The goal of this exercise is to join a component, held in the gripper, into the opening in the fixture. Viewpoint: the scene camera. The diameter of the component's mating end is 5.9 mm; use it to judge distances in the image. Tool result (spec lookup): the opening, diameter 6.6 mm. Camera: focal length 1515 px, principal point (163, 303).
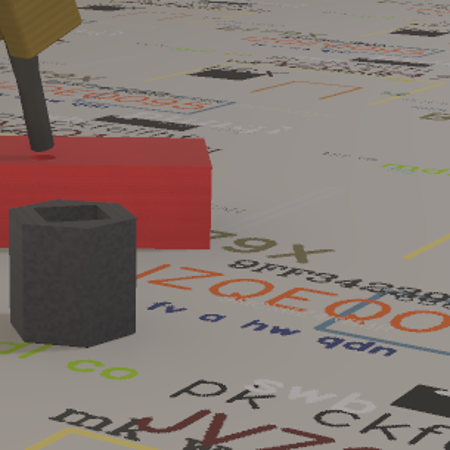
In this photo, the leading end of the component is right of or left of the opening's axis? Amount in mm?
right, 0.1 mm

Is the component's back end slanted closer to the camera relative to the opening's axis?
yes

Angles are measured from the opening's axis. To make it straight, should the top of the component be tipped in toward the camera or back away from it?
It should be tipped 12 degrees back away from the camera.
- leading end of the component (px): (42, 146)
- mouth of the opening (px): (42, 157)
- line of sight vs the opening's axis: 79°
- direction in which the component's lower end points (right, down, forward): [0.15, 0.86, 0.49]
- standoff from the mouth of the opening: 2.5 mm
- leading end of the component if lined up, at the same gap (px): (42, 147)
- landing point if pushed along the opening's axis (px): (42, 157)
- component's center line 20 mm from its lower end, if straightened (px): (42, 65)
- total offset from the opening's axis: 0.3 mm
